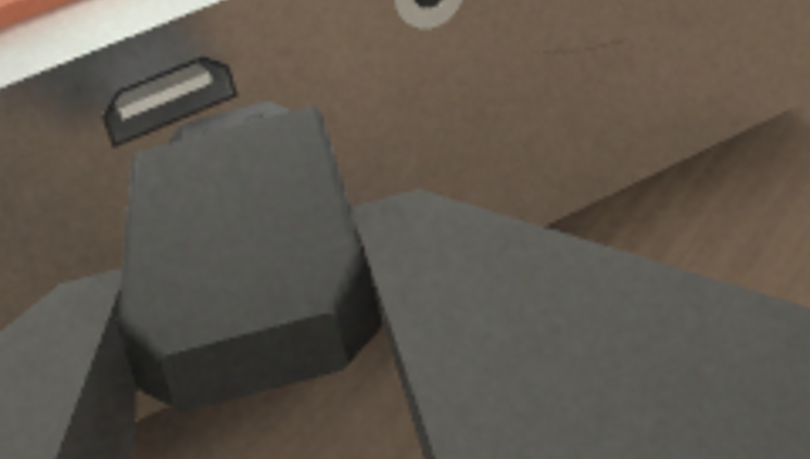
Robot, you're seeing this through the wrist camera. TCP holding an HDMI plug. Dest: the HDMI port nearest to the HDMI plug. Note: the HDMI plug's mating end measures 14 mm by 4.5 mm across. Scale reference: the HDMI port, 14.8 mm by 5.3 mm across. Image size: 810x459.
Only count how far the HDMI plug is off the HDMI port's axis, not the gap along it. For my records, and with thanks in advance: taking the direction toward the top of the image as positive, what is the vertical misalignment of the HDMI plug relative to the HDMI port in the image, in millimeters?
-1.4 mm
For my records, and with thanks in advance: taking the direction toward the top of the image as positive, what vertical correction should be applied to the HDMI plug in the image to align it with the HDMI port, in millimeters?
+1.4 mm
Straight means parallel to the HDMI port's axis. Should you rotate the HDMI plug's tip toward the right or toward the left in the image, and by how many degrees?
Toward the left, 18°
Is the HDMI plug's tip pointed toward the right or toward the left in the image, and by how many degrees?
Toward the right, 18°
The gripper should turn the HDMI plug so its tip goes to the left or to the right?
So the tip goes to the left.
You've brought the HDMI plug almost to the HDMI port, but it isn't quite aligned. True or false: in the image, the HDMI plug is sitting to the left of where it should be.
False
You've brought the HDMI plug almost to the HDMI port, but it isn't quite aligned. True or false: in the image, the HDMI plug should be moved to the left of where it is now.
True
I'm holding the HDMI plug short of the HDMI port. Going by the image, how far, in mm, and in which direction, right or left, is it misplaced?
4.2 mm, right
